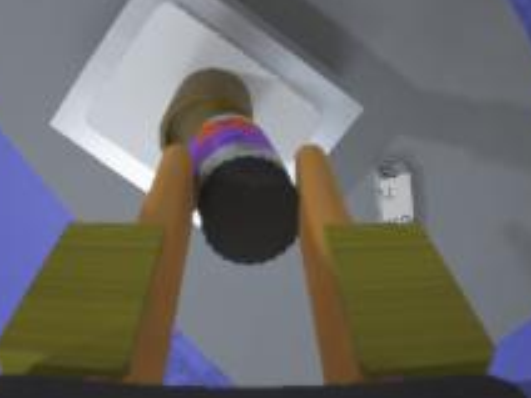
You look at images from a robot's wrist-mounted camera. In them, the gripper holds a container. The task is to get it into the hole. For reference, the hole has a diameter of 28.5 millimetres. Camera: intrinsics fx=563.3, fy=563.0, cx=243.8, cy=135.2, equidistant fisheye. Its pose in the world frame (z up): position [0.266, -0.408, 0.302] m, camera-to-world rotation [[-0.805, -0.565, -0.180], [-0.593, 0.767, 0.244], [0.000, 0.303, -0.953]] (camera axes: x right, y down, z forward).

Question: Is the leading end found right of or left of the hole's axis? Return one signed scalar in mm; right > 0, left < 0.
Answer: 8.0

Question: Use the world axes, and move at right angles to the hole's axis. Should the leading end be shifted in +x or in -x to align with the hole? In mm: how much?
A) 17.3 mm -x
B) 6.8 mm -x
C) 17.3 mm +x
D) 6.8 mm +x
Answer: D

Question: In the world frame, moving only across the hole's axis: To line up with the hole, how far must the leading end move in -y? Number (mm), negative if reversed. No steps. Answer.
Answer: -4.4

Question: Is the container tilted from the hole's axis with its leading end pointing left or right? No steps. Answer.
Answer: left

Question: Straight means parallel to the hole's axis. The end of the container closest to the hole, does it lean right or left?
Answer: It leans left.

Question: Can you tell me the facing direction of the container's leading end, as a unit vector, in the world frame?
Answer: [0.12, 0.09, -0.99]

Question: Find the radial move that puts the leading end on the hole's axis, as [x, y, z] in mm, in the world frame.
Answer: [6.8, 4.4, 0.0]

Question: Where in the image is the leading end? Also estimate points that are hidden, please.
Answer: (227, 152)

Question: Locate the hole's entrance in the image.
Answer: (205, 138)

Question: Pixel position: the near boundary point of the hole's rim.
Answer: (211, 99)

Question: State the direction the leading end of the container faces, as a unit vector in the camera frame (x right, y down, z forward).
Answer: [-0.15, -0.30, 0.94]

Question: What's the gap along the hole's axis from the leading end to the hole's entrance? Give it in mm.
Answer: Unclear at this size: probably 3 to 23 mm. A closer look would help.

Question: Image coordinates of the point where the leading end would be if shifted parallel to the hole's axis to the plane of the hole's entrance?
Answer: (228, 140)
